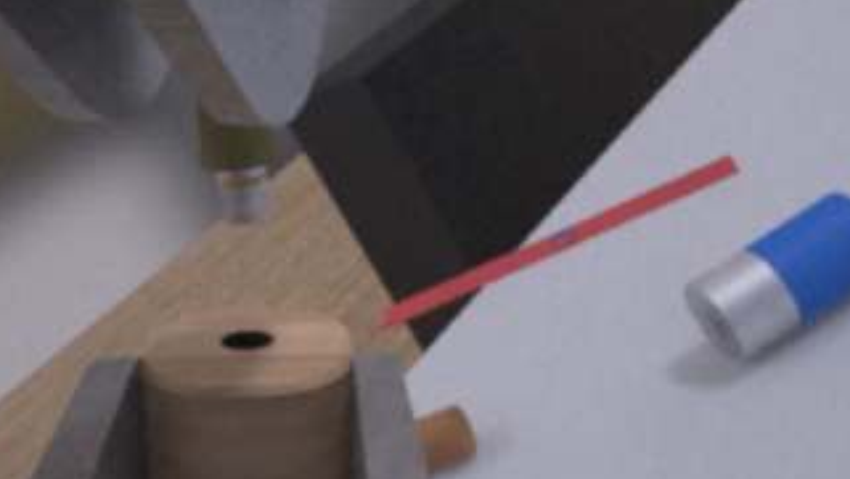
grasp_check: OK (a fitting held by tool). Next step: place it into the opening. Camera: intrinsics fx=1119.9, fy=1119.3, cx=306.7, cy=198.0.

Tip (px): (247, 217)
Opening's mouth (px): (247, 340)
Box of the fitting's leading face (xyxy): [223, 209, 271, 226]
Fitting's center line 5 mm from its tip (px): (239, 156)
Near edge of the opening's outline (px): (247, 350)
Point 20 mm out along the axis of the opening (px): (237, 90)
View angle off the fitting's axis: 71°
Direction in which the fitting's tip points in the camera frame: [0.11, 0.94, 0.31]
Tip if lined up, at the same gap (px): (242, 220)
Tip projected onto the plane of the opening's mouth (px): (252, 335)

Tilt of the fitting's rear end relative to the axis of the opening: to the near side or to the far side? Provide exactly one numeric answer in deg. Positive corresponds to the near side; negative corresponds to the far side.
3

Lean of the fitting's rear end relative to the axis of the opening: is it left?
Yes

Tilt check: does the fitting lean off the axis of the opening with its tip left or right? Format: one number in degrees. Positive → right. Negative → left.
5

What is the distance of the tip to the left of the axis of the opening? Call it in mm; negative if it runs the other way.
0

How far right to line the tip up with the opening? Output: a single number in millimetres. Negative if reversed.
0

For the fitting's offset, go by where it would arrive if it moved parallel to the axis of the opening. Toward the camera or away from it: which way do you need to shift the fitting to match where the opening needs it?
Toward
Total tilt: 6°
